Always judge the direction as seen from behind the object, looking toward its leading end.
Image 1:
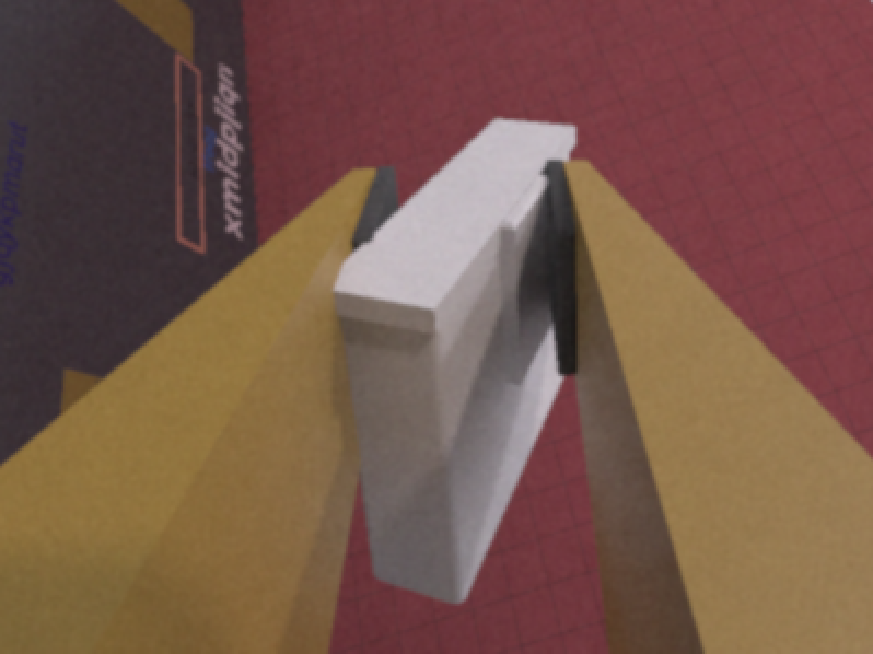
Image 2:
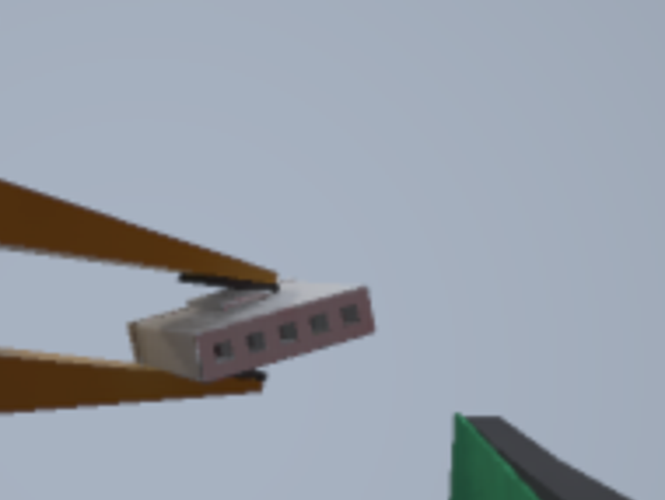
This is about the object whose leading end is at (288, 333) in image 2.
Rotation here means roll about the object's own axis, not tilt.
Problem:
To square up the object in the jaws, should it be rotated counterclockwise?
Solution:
yes
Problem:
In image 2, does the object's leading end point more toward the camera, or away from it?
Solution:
toward
